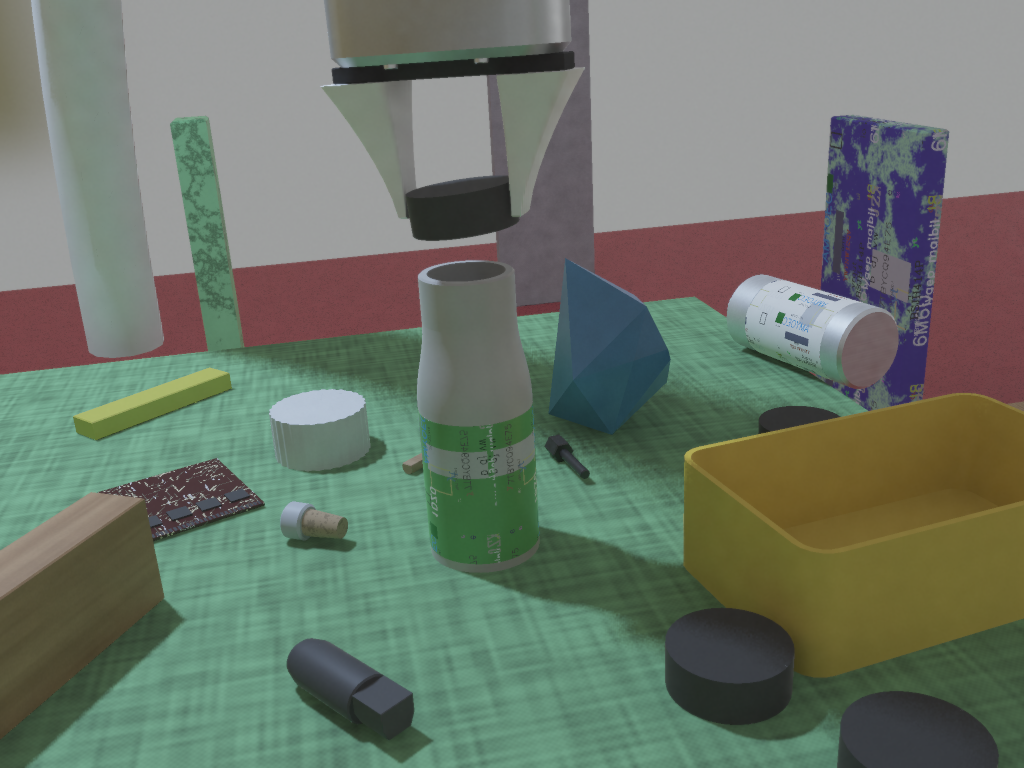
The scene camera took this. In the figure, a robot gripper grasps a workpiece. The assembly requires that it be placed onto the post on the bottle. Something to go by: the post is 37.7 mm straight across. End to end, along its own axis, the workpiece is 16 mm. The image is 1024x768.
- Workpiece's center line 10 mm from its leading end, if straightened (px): (464, 202)
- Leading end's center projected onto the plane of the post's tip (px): (469, 270)
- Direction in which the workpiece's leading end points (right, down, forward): [0.15, 0.93, 0.33]
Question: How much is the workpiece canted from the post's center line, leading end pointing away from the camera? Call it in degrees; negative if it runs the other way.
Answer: -1
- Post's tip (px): (466, 271)
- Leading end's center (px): (466, 228)
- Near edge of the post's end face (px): (466, 283)
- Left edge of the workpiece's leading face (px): (413, 236)
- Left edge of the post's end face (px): (419, 274)
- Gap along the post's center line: 17 mm
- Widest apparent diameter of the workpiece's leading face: 108 px
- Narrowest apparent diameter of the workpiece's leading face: 19 px
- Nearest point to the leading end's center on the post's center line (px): (463, 228)
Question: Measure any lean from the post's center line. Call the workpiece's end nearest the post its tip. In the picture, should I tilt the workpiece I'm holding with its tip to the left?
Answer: Yes
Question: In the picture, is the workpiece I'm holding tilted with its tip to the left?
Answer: No
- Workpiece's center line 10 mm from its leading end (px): (462, 202)
